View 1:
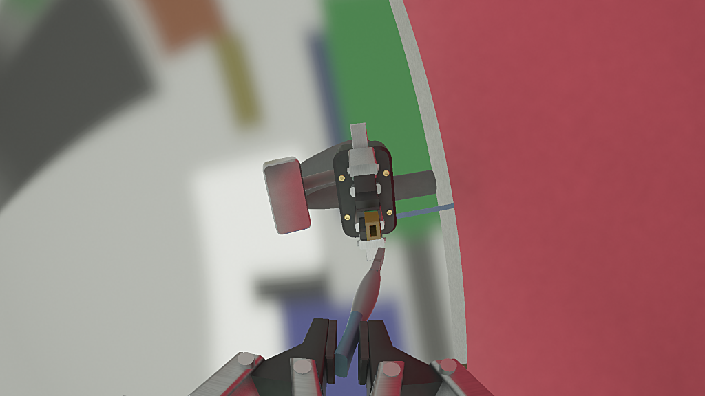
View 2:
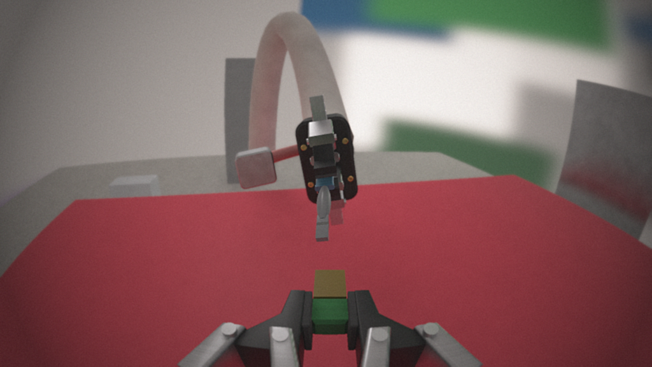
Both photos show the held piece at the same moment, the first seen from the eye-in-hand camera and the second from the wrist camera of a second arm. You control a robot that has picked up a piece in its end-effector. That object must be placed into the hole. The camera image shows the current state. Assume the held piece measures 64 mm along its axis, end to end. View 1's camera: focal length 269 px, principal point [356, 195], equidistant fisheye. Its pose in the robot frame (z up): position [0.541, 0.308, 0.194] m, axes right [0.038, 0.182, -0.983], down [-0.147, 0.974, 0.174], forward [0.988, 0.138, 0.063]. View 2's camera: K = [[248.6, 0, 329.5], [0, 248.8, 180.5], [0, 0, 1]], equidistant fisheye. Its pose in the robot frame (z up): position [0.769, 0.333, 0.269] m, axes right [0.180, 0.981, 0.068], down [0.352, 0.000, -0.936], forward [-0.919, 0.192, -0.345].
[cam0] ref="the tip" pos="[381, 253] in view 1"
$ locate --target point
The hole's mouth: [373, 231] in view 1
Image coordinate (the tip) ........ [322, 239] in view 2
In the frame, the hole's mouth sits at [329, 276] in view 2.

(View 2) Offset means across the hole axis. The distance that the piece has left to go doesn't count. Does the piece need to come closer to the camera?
Yes.
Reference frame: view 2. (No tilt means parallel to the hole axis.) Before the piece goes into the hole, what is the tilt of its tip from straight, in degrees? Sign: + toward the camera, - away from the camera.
-15°
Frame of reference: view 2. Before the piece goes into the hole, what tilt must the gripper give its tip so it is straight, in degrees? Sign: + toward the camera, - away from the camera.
+15°
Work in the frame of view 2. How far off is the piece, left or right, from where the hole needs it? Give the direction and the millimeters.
4.2 mm left
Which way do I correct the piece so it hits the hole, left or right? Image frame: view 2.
right
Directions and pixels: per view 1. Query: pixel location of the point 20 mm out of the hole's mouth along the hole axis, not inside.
[375, 248]
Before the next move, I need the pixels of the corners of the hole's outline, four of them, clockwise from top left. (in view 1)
[369, 226], [375, 225], [377, 236], [370, 237]
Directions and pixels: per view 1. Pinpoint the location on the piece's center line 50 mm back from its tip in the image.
[352, 333]
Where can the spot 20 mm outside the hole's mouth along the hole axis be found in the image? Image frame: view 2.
[329, 249]
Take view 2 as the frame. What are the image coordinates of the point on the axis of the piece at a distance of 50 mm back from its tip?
[324, 184]
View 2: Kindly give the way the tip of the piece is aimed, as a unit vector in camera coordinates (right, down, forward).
[-0.01, 0.57, -0.82]
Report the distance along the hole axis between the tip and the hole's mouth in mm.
32.3 mm
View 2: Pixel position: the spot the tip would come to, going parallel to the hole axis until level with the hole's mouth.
[319, 280]
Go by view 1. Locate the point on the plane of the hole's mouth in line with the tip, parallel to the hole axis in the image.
[376, 224]
